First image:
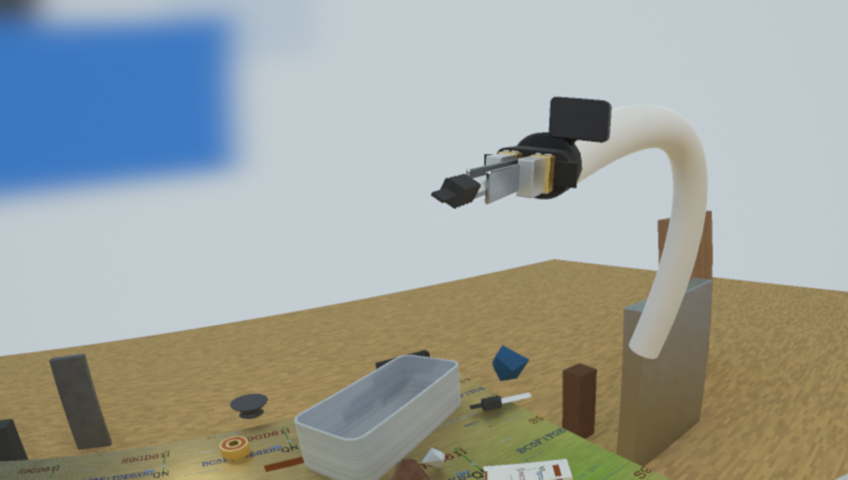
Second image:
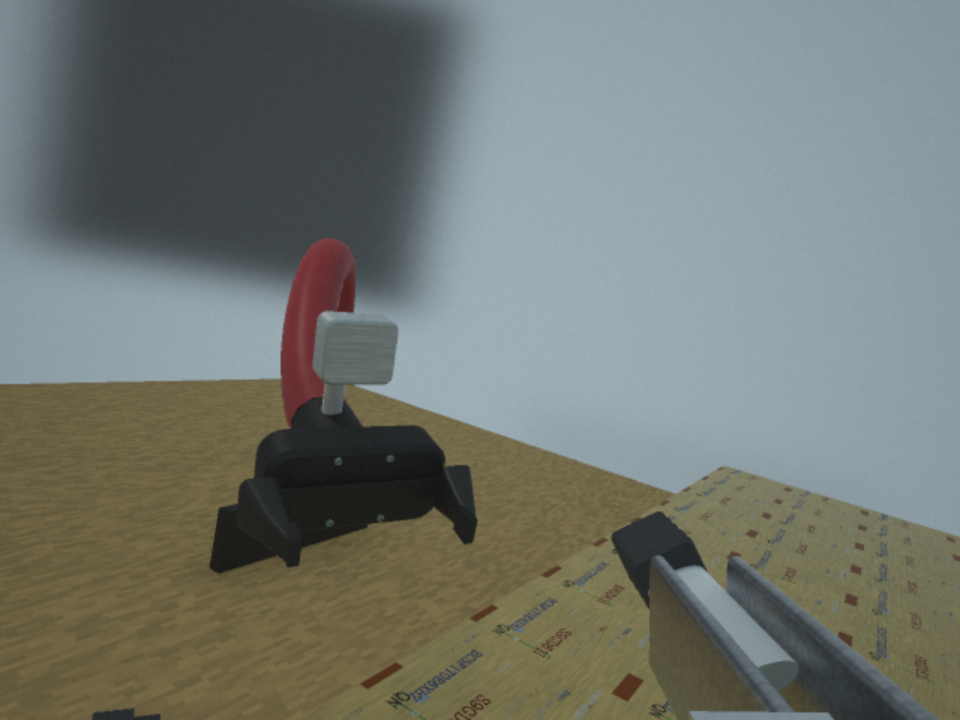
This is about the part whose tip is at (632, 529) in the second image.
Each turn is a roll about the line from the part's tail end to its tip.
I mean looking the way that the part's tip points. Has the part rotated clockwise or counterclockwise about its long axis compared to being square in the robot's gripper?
Counterclockwise
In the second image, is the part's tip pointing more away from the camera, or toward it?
Away
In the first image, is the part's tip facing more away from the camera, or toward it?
Toward
